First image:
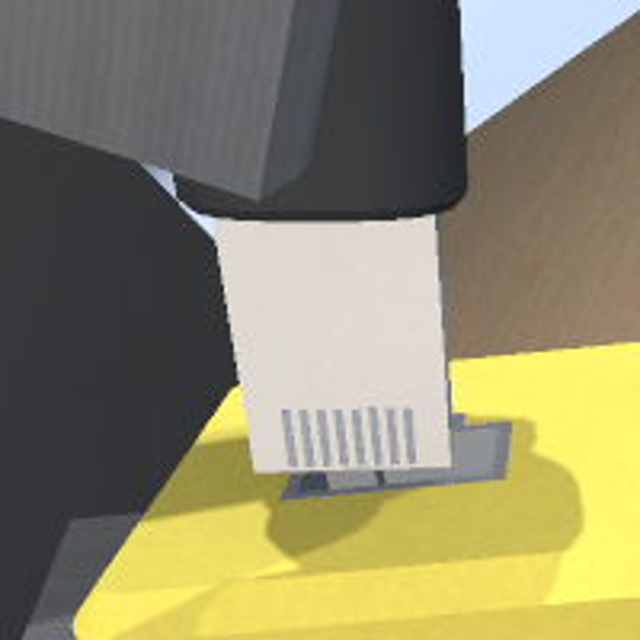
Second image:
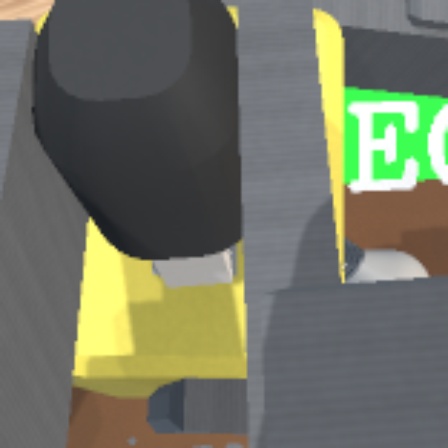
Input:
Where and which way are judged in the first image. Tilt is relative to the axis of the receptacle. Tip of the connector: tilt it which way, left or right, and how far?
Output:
7° to the right

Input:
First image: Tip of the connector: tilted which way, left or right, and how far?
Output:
7° to the left

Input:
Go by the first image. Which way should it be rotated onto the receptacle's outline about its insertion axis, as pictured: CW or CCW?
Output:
CW

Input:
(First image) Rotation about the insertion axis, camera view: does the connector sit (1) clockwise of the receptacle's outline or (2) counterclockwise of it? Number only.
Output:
2

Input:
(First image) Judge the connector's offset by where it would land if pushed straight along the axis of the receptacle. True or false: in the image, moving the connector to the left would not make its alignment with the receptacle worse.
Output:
False

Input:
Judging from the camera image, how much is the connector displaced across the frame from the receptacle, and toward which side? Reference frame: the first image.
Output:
2.4 mm toward the left

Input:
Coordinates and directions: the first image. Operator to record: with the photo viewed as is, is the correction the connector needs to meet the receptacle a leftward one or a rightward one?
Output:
Rightward
